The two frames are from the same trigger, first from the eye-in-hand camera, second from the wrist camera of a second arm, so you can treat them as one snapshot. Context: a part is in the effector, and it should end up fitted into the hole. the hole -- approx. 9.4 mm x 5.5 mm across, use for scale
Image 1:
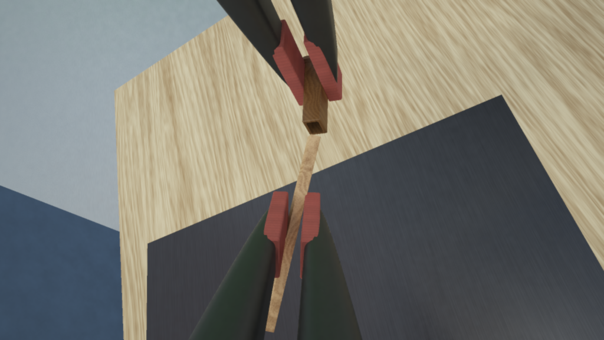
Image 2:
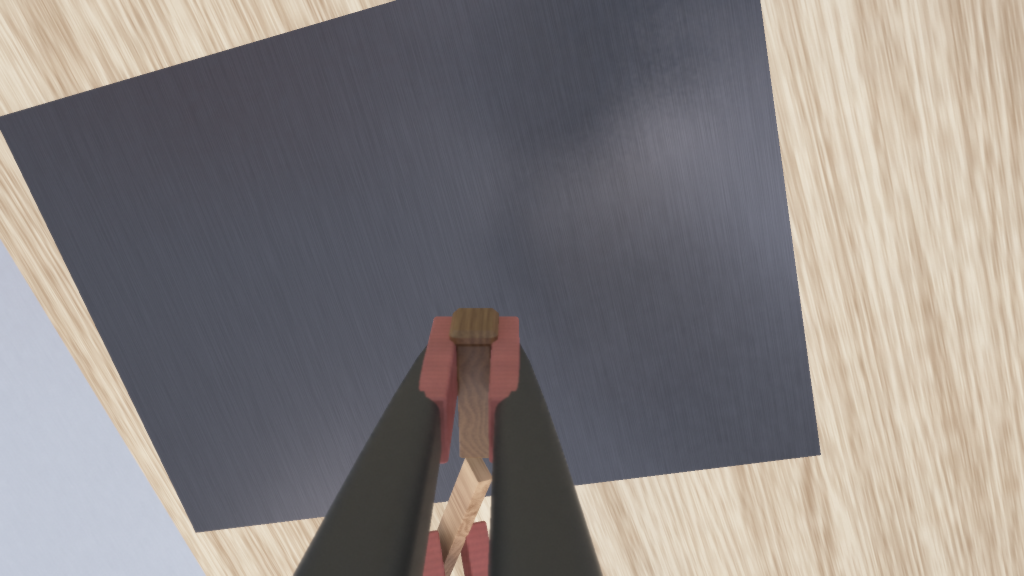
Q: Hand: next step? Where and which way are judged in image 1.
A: Swing the part's rear end 11° right and 19° toward the camera, pivoting on its leading end. Twist it 30° counterclockwise, as seen from its rear end. Move the part 0.0019 m away from the camera. Then guide it straight in.
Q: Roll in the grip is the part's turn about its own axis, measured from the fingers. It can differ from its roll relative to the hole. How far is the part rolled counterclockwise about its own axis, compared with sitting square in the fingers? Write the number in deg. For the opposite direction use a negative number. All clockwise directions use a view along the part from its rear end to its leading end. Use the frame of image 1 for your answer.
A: -12
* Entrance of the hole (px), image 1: (314, 127)
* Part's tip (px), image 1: (314, 136)
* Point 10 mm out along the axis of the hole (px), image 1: (314, 147)
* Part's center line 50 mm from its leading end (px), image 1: (286, 252)
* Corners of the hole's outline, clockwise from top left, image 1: (305, 123), (318, 121), (323, 132), (311, 133)
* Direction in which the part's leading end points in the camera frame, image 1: [0.23, -0.97, 0.11]
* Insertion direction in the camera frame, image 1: [0.04, -0.90, 0.43]
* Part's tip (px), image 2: (478, 467)
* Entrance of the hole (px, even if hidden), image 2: (477, 444)
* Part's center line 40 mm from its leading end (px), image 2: (443, 553)
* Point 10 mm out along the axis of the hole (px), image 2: (478, 476)
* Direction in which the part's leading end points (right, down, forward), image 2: [0.28, -0.76, -0.58]
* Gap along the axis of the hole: 0.0057 m
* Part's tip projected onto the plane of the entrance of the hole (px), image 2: (478, 449)
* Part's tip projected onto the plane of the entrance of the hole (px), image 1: (314, 125)
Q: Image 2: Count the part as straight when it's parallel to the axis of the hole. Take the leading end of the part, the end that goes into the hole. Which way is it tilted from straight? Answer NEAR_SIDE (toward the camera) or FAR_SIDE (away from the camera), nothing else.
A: NEAR_SIDE
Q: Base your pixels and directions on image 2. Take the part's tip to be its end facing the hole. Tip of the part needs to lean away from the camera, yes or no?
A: Yes
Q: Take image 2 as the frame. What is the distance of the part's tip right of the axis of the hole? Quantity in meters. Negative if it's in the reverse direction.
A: 0.0003
